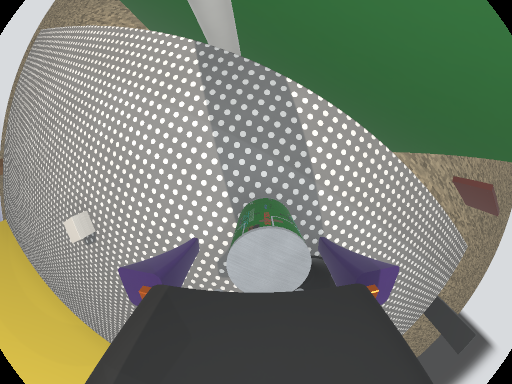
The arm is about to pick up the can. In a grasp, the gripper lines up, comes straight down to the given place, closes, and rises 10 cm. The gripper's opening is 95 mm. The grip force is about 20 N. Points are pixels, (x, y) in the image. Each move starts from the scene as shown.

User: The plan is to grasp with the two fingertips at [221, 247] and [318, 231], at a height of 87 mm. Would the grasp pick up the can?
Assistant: Yes.

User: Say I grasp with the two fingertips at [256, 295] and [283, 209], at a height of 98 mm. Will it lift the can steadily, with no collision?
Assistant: Yes

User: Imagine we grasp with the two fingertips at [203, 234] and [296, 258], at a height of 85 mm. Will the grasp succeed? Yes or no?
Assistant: No

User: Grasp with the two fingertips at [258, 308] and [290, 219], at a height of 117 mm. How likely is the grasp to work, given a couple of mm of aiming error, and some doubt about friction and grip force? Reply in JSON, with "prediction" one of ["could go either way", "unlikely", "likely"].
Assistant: {"prediction": "unlikely"}

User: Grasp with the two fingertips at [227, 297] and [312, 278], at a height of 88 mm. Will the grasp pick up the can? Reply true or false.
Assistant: false

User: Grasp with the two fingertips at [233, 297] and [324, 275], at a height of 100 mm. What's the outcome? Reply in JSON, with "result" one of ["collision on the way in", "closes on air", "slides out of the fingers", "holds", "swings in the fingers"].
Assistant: {"result": "slides out of the fingers"}

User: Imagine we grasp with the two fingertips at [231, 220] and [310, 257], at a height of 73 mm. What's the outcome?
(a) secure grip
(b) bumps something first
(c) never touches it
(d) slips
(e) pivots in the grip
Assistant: a

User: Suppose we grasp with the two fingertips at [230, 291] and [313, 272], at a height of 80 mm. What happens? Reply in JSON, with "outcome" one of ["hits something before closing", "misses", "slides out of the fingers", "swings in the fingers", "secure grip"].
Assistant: {"outcome": "slides out of the fingers"}

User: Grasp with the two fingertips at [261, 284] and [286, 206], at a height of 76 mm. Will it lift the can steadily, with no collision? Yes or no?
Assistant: Yes

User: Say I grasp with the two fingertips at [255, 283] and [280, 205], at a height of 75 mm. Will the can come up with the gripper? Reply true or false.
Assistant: true

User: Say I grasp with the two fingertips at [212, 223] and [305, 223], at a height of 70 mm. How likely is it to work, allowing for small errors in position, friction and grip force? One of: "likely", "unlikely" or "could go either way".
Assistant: could go either way
